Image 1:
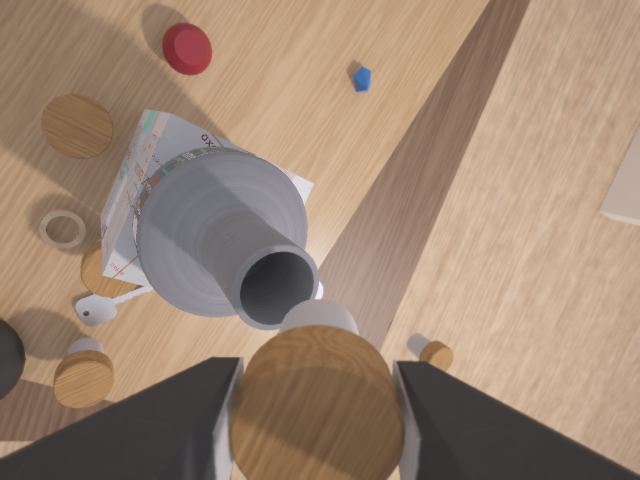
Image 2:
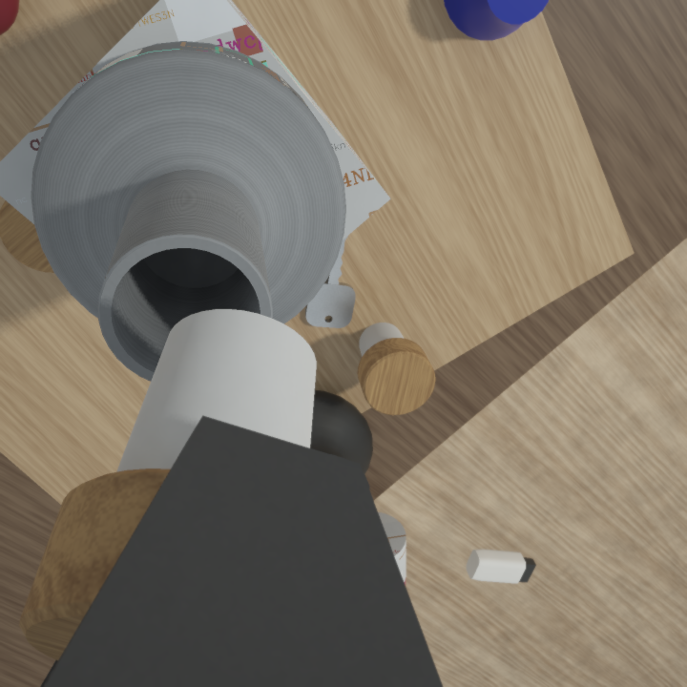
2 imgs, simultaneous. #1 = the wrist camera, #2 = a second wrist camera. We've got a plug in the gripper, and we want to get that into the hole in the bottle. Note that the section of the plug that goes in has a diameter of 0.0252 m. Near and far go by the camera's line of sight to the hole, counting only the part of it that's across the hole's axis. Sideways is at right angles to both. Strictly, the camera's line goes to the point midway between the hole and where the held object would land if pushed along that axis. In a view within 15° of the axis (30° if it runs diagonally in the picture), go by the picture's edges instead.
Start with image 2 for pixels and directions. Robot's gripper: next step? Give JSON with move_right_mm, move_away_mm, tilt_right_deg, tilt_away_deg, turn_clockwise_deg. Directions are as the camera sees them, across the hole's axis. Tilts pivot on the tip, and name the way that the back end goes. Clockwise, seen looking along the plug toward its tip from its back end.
{"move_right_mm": -8.9, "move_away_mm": 2.5, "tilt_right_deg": 11, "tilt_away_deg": -25, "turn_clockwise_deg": 0}

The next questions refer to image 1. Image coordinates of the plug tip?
(318, 334)

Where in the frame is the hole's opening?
(278, 289)

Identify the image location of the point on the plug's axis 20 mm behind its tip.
(317, 372)

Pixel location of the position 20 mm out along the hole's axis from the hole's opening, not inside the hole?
(304, 315)

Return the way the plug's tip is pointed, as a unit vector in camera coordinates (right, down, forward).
[0.01, -0.26, 0.97]

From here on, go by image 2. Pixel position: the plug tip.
(242, 358)

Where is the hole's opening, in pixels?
(187, 316)

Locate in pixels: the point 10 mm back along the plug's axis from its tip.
(229, 413)

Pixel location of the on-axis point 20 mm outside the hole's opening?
(182, 374)

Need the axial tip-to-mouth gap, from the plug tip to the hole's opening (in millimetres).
19.3

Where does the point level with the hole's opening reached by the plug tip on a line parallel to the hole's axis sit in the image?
(238, 305)

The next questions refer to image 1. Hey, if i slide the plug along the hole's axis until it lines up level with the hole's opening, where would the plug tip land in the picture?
(292, 307)
